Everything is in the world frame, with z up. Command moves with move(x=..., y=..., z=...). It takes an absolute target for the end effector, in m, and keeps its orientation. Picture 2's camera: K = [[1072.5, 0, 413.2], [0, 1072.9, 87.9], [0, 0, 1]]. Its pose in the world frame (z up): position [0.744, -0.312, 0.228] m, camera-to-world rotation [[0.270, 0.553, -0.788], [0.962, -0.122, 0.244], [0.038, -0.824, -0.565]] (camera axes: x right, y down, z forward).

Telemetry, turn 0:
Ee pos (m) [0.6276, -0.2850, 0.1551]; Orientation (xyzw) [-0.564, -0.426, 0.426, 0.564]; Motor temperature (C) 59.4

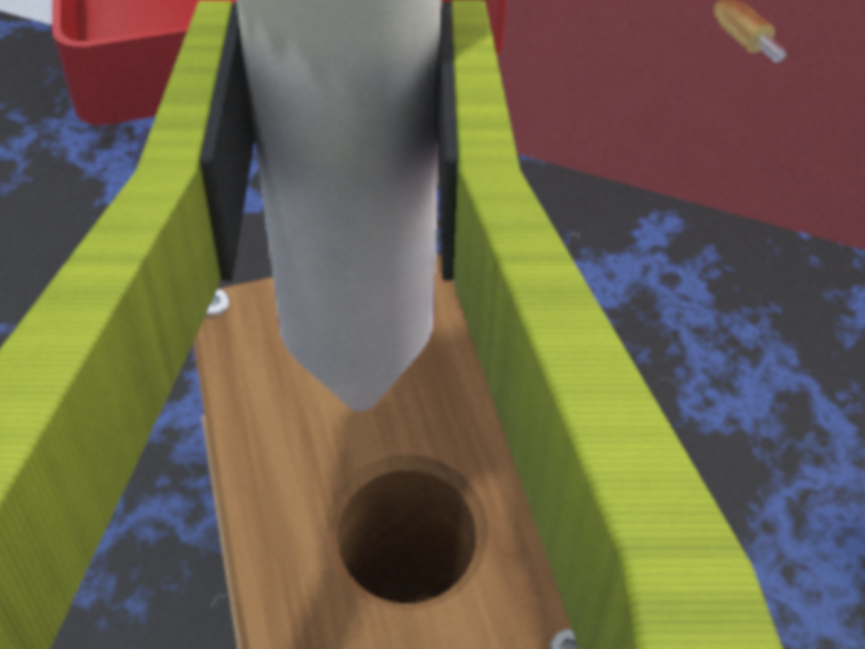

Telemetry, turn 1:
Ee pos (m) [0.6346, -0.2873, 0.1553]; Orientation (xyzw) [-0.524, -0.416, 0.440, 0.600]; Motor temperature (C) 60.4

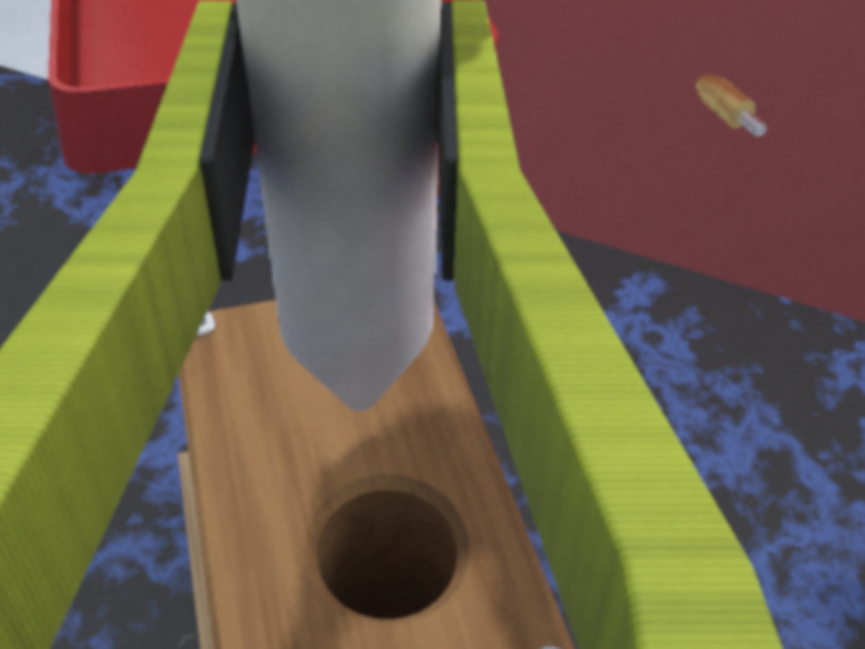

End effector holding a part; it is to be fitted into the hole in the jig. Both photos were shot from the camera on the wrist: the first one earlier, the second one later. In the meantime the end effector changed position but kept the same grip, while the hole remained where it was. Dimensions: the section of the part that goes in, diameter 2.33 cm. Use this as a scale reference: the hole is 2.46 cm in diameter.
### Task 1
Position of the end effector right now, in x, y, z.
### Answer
[0.6346, -0.2873, 0.1553]
